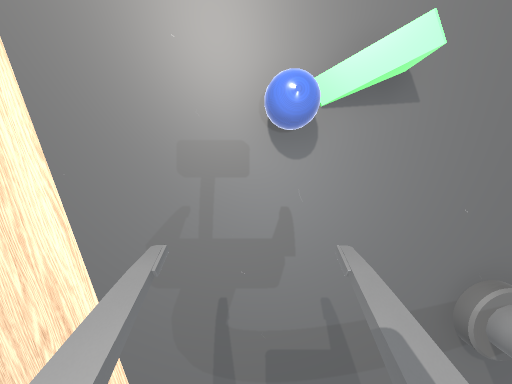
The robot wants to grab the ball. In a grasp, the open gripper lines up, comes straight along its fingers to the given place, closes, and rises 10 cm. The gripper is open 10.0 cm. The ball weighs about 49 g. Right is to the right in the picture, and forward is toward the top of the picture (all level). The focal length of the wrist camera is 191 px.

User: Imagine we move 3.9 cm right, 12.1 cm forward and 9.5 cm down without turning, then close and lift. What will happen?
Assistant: It's held firmly, and lifts cleanly.
